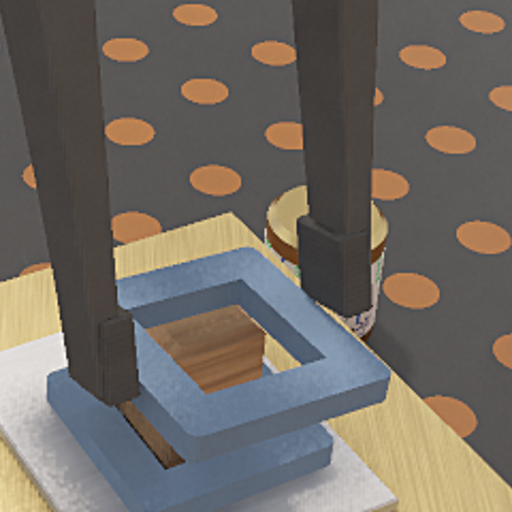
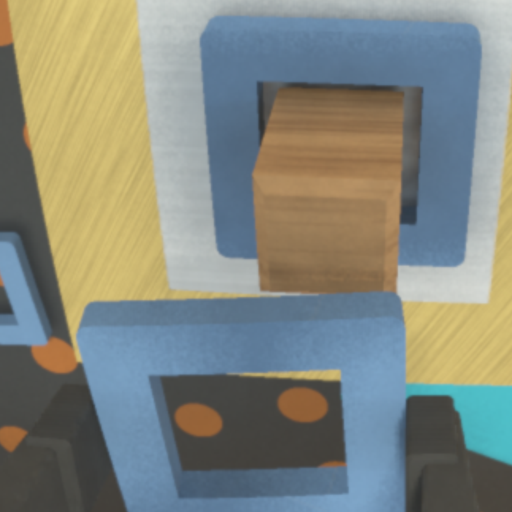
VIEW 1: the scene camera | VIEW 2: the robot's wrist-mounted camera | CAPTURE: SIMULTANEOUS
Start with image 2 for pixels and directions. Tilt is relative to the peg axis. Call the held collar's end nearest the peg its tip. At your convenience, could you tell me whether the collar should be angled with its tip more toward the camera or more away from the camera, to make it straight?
Toward
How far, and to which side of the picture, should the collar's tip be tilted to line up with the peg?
5° to the right
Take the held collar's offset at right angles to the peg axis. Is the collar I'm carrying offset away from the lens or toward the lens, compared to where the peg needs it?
It's offset away from the lens.
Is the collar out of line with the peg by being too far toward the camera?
No
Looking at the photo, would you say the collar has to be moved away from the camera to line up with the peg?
No
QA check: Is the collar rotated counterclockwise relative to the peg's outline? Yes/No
Yes
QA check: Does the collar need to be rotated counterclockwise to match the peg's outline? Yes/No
No
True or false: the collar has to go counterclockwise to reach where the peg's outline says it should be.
False.
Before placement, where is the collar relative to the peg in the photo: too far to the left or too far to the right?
It's too far to the left.
